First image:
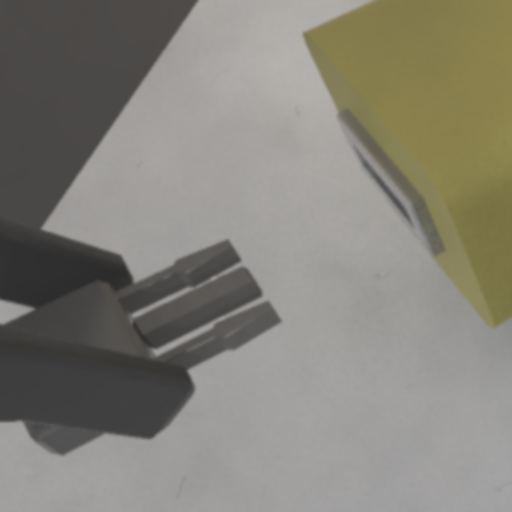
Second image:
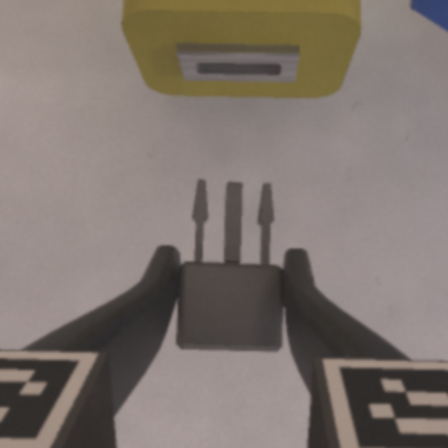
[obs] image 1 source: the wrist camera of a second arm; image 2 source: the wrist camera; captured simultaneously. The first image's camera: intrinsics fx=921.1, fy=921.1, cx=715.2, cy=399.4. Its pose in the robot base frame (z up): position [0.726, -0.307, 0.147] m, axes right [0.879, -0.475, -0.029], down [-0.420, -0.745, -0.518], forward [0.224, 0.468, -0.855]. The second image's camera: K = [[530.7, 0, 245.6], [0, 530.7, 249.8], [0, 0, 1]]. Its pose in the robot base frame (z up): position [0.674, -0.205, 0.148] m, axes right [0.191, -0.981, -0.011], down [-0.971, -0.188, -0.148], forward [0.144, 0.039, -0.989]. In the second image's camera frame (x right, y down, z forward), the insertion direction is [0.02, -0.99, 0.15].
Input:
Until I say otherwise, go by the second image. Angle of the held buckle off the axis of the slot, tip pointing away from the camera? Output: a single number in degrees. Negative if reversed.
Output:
+3
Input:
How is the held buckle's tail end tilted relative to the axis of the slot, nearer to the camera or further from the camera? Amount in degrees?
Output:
3° nearer
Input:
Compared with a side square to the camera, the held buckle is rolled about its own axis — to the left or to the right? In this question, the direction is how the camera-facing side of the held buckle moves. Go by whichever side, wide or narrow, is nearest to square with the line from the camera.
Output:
Right
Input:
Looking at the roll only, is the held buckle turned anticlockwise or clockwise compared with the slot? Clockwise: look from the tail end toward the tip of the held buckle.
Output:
Clockwise
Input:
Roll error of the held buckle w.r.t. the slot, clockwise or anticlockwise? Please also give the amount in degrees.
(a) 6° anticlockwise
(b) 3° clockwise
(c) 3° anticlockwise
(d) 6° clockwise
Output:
d
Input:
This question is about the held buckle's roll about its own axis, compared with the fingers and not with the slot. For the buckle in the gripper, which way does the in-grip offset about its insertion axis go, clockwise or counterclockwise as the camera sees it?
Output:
clockwise
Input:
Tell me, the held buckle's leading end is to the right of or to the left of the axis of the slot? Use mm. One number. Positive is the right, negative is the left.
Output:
-0.2
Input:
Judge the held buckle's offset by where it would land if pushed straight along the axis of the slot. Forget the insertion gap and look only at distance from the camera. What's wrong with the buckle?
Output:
Too far from the camera.
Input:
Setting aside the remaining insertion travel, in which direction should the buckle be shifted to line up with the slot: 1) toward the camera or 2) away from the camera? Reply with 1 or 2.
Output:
1
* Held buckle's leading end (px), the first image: (255, 280)
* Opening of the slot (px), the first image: (383, 186)
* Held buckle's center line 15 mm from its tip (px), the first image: (157, 328)
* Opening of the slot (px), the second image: (238, 69)
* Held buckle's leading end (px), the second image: (234, 184)
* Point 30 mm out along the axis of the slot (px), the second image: (234, 209)
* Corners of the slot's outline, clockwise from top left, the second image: (194, 62), (282, 64), (280, 75), (196, 74)
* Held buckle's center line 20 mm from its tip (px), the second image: (231, 278)
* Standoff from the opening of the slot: 23.3 mm
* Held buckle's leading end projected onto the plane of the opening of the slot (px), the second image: (237, 80)
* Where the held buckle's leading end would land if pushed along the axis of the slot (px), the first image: (392, 206)
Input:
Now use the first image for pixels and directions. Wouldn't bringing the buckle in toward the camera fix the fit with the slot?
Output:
Yes
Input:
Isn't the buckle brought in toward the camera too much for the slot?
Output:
No
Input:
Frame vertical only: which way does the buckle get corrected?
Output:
Toward the top
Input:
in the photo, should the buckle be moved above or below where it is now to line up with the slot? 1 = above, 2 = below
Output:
1
